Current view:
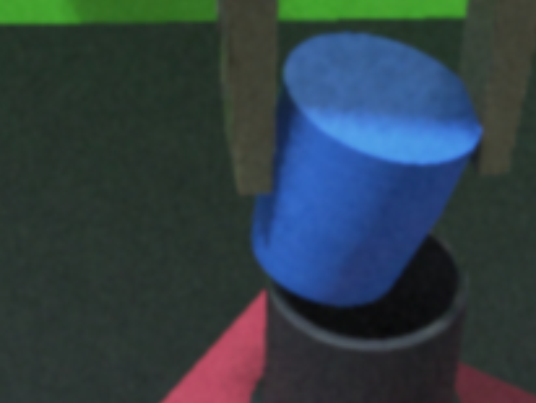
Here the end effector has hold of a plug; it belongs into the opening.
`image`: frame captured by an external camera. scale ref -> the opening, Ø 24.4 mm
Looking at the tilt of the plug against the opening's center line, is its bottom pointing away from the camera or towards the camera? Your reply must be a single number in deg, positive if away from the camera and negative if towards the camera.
-3
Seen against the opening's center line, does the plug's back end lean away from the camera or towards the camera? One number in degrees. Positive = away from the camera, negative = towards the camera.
3
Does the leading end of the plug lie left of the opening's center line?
Yes
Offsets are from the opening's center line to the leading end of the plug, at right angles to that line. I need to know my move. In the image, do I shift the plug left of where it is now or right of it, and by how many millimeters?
Right of it, 6.0 mm
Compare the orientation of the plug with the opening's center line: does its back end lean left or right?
Right
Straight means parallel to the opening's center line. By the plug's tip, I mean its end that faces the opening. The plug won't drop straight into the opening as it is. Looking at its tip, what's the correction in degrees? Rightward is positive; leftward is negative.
+13°
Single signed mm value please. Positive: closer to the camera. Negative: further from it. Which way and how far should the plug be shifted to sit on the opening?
-1.1
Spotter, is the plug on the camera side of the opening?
Yes
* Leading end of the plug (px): (324, 251)
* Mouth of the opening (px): (368, 274)
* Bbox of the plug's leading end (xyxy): [252, 201, 395, 304]
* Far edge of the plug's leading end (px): (327, 205)
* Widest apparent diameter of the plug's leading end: 150 px
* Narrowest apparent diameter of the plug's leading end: 94 px
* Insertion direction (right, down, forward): [-0.06, 0.77, 0.63]
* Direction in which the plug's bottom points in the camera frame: [-0.30, 0.76, 0.57]
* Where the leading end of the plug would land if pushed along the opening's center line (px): (322, 277)
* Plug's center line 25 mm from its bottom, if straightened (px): (333, 102)
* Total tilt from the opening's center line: 14 deg
